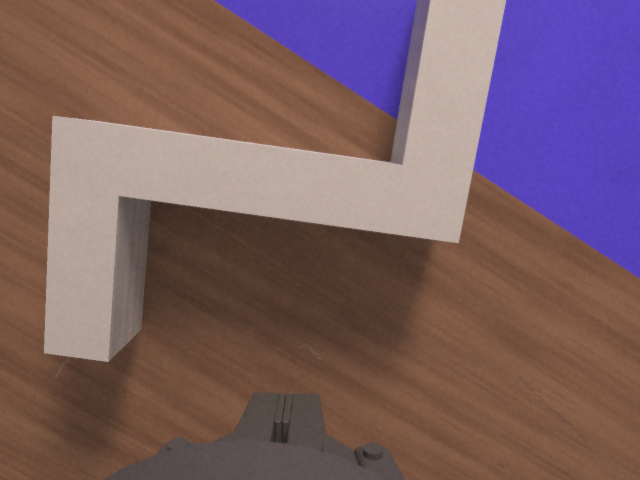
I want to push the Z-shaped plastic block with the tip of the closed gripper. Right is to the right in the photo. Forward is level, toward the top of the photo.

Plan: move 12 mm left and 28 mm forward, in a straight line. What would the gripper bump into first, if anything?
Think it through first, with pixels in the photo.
Path of the gripper's tip: [286, 422] to [240, 329]
Height above the table: 14 mm to 14 mm
Nothing is in the way.
Answer: Nothing
